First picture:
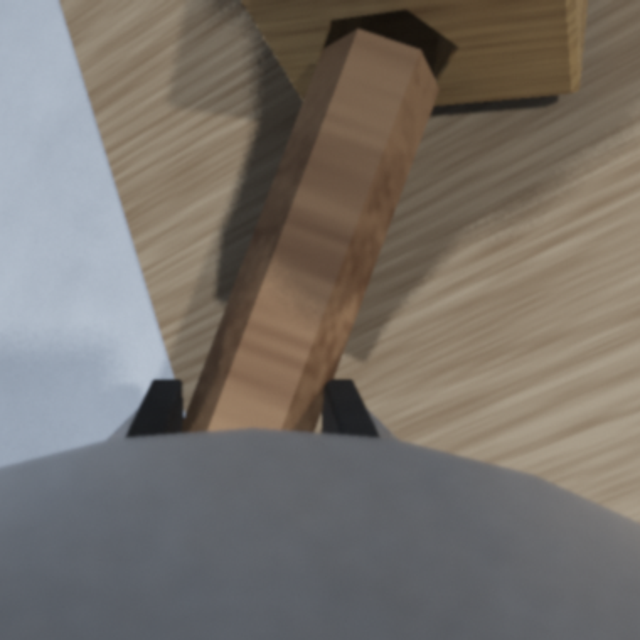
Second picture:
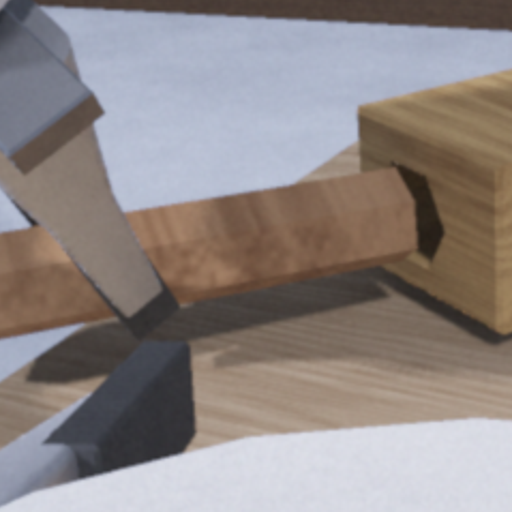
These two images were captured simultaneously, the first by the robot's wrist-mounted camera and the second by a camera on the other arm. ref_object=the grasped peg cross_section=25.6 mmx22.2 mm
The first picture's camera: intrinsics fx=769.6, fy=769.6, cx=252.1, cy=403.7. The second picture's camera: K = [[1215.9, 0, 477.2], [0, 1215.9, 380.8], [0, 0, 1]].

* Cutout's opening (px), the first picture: [384, 55]
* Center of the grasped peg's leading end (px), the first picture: [381, 68]
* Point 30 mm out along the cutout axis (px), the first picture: [366, 189]
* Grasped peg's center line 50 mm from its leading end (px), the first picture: [298, 291]
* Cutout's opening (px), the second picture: [410, 215]
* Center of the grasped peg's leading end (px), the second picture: [398, 214]
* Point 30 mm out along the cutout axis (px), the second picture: [314, 244]
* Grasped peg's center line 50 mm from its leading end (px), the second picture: [214, 248]
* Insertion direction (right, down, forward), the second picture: [0.78, -0.32, 0.54]
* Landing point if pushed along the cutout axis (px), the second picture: [409, 211]
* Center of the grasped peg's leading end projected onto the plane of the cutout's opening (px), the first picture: [383, 52]
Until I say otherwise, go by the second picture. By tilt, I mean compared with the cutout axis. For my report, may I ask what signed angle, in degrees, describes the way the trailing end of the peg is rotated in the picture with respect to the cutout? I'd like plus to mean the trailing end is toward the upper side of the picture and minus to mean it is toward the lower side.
+6°
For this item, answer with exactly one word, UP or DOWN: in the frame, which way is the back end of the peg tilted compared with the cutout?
UP
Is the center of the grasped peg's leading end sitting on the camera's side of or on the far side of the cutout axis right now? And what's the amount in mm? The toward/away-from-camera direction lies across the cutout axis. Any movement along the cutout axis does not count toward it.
Camera's side, 0.4 mm
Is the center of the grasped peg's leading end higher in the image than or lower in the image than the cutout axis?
Higher
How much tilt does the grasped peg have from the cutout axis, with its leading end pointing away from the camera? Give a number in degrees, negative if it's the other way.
-11
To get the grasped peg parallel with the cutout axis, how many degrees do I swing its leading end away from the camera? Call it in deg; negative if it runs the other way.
11
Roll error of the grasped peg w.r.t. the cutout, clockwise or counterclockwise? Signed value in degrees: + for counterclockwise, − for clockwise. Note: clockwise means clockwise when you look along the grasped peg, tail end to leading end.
-24
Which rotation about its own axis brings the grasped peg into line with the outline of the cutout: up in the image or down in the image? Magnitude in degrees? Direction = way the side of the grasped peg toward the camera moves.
Up, 24°
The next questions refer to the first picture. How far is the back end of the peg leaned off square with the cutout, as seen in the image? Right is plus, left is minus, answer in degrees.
-12°
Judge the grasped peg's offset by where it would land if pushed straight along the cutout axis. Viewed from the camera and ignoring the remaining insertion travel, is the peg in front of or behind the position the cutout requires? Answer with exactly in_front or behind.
in_front
